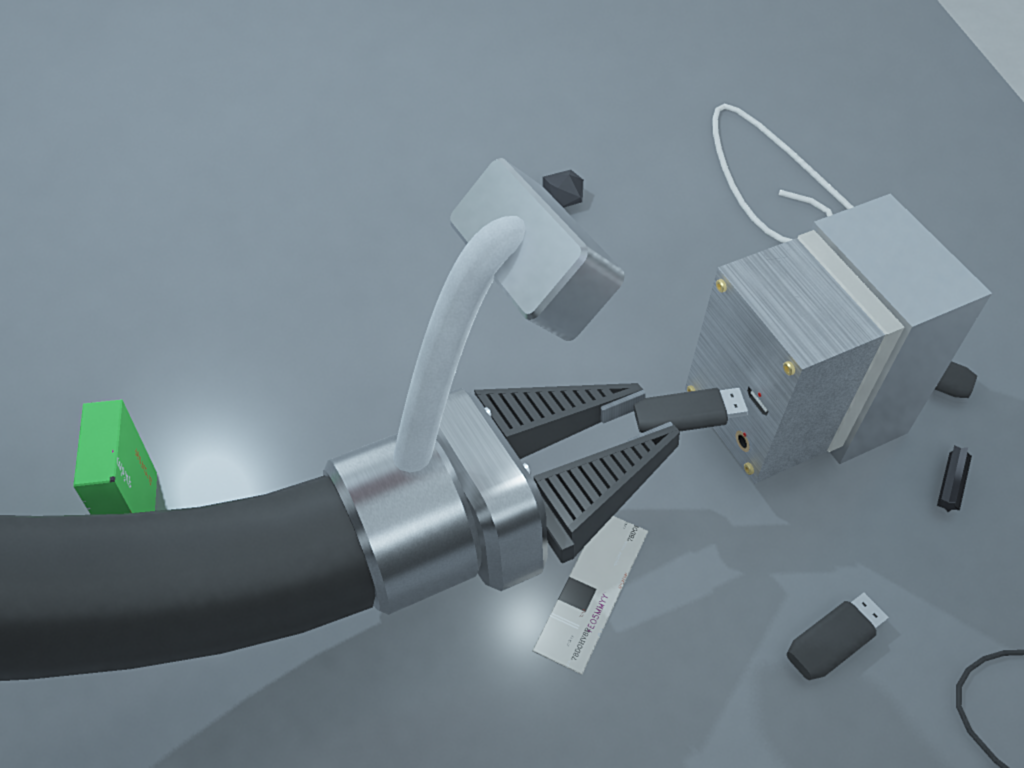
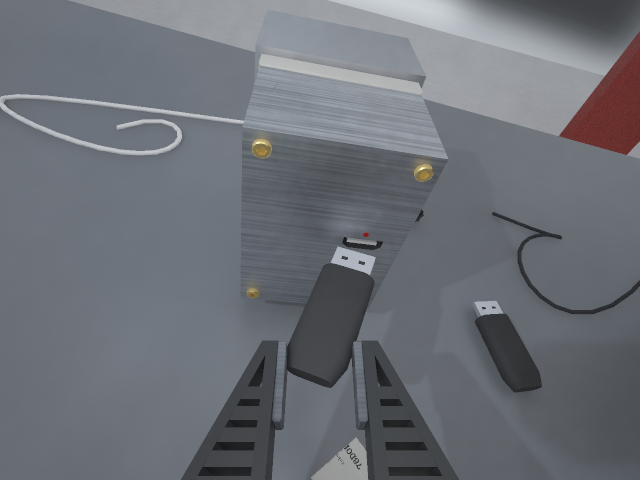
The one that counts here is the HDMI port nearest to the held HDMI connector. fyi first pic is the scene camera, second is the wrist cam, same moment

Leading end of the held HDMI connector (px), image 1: (743, 402)
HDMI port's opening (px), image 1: (757, 402)
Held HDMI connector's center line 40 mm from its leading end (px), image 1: (650, 416)
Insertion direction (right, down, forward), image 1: [0.89, -0.34, 0.29]
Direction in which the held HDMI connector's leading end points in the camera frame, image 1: [0.99, -0.14, 0.01]
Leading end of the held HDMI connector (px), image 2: (356, 255)
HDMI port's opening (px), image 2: (361, 244)
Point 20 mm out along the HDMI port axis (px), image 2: (366, 289)
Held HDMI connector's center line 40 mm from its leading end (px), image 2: (316, 358)
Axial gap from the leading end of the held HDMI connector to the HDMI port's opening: 5.2 mm
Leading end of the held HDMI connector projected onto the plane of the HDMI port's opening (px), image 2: (355, 244)
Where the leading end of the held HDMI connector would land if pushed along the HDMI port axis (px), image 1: (753, 398)

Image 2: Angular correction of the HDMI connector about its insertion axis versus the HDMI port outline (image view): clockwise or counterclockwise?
clockwise

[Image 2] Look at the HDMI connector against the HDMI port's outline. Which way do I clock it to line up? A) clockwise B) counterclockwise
A

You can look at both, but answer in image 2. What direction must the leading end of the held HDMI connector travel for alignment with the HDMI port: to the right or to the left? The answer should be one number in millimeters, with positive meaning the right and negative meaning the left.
2.5

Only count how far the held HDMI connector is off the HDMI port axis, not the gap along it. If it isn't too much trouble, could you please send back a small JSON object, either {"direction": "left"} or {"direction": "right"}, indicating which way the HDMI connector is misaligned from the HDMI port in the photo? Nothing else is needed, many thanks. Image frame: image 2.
{"direction": "left"}

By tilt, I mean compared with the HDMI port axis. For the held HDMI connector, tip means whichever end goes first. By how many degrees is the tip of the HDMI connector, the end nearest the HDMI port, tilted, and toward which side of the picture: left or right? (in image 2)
21° to the right

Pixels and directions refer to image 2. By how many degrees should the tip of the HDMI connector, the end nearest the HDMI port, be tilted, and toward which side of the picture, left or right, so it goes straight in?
21° to the left
